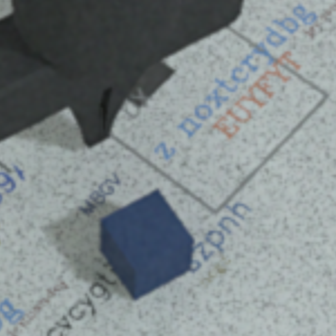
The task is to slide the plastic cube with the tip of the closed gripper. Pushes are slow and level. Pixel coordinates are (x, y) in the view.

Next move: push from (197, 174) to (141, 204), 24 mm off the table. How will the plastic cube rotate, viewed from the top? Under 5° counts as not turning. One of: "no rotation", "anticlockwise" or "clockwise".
anticlockwise
